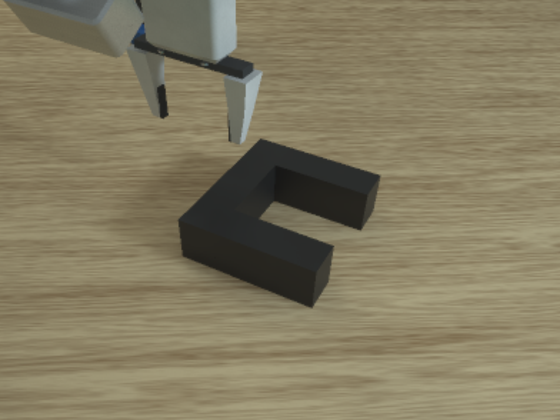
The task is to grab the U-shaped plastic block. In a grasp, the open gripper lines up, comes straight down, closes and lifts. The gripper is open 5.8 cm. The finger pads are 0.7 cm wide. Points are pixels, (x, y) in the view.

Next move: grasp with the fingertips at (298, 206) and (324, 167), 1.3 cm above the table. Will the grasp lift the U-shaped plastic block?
Yes
